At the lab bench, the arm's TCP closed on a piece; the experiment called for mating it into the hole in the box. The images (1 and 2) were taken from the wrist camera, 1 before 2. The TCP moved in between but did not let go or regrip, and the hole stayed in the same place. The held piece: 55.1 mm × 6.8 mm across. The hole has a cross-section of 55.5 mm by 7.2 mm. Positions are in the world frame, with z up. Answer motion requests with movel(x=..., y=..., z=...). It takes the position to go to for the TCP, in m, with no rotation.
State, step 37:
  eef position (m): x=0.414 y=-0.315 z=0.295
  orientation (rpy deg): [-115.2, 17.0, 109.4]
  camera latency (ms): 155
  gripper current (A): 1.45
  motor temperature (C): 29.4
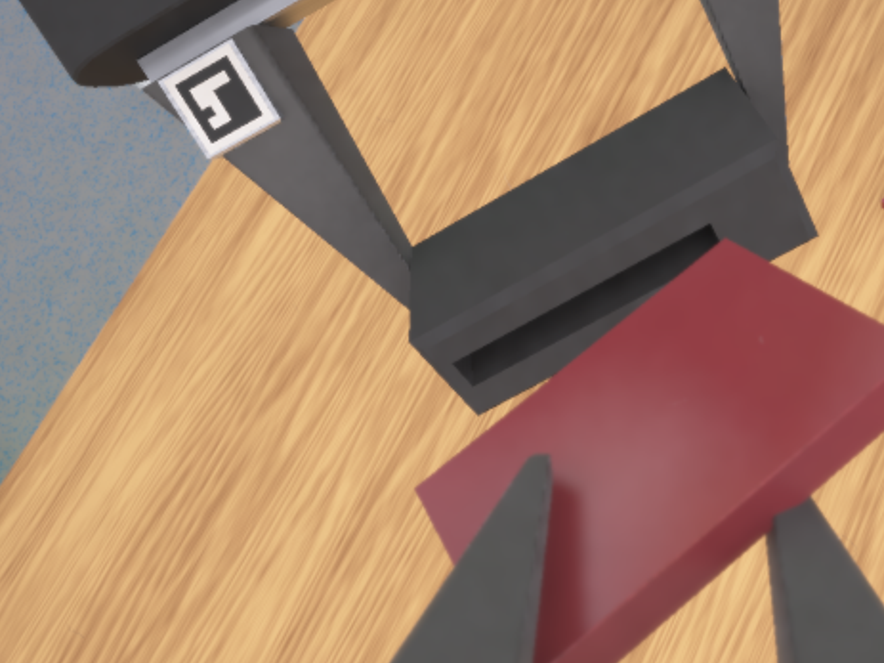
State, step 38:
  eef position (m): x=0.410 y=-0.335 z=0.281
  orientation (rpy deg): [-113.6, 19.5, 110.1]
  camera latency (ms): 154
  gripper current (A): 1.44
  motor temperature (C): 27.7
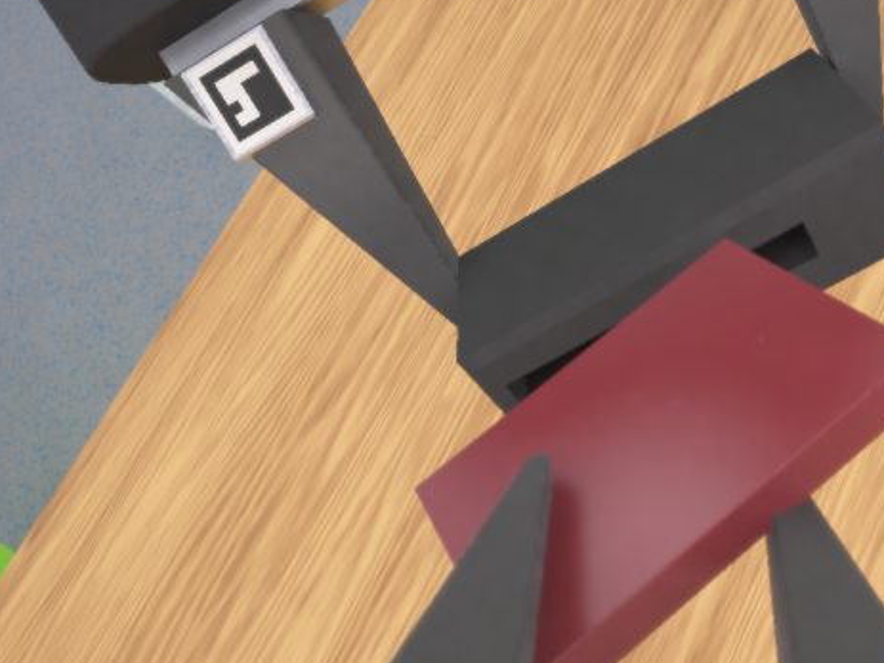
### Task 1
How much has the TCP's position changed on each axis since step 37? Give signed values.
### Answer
x=-0.004 y=-0.020 z=-0.014

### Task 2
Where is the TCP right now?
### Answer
x=0.410 y=-0.335 z=0.281
